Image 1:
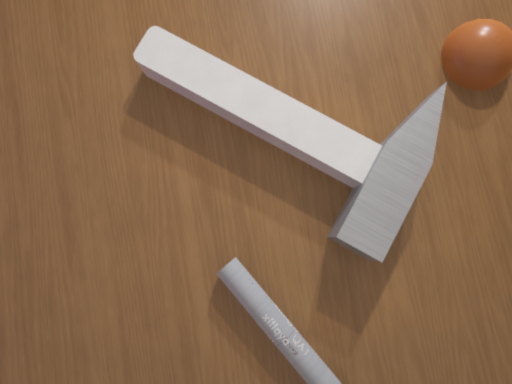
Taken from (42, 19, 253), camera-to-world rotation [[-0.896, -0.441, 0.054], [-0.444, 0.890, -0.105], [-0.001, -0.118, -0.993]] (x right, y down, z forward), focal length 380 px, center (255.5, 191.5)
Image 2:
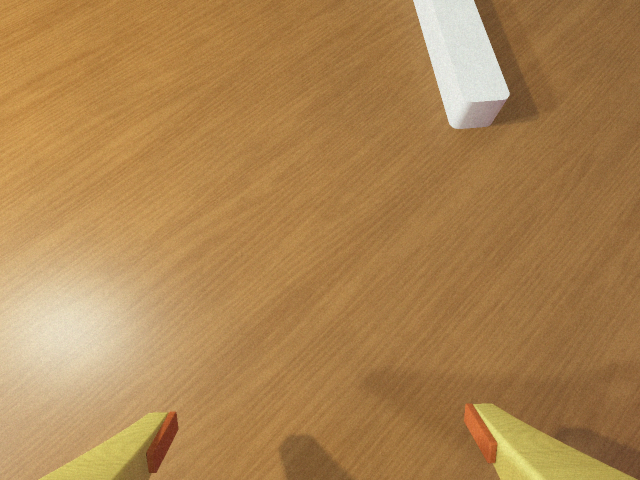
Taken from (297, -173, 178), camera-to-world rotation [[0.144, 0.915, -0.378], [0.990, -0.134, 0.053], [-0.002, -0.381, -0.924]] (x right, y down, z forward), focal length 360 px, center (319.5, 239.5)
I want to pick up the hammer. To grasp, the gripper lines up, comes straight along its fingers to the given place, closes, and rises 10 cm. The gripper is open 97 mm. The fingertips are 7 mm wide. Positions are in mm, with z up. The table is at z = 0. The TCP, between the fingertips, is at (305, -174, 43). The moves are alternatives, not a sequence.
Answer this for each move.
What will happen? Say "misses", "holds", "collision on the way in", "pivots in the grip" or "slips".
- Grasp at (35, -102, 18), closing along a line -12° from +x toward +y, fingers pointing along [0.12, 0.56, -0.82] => collision on the way in
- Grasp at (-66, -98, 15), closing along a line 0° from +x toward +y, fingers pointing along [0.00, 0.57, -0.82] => collision on the way in
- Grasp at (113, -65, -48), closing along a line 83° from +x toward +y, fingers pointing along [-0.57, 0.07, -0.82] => collision on the way in
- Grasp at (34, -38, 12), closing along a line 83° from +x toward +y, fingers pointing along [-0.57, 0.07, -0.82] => pivots in the grip
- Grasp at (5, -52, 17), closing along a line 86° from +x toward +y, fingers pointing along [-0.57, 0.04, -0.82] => holds
